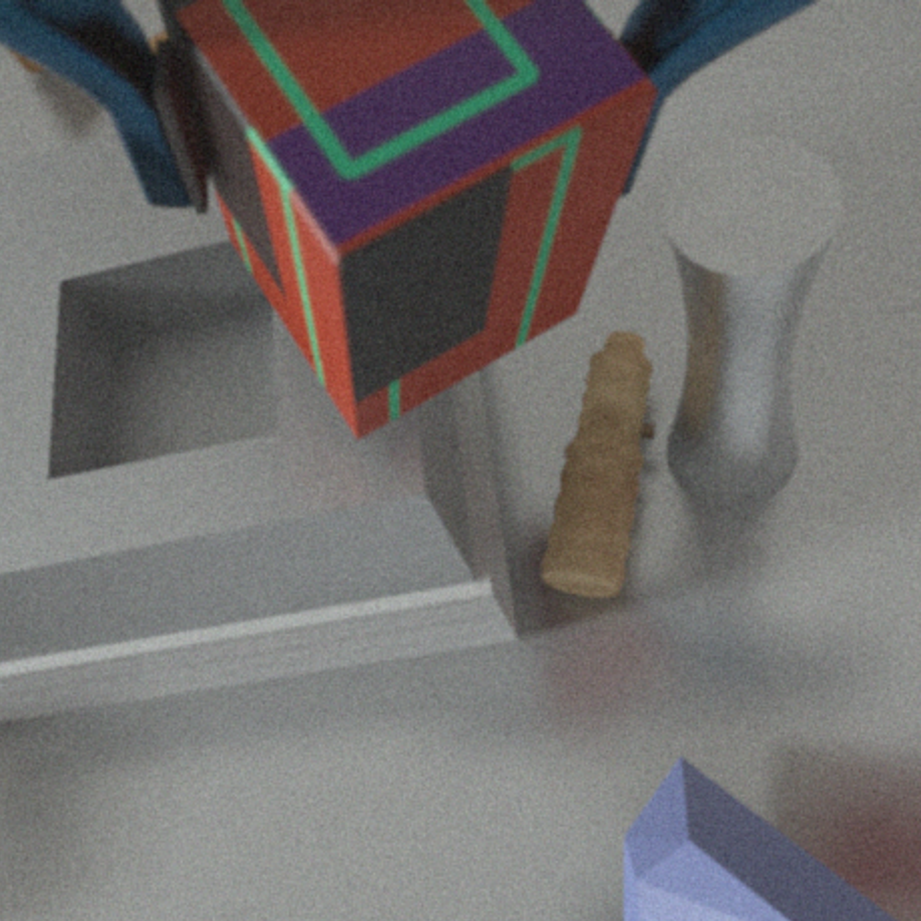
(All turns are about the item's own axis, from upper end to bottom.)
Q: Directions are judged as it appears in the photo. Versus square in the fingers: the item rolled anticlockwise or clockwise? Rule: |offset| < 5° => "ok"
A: anticlockwise
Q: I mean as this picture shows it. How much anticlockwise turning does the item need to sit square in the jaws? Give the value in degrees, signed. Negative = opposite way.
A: -30
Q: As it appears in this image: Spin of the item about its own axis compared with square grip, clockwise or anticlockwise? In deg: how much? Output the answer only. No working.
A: 30° anticlockwise
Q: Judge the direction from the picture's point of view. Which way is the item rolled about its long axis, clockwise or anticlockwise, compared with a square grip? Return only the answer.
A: anticlockwise
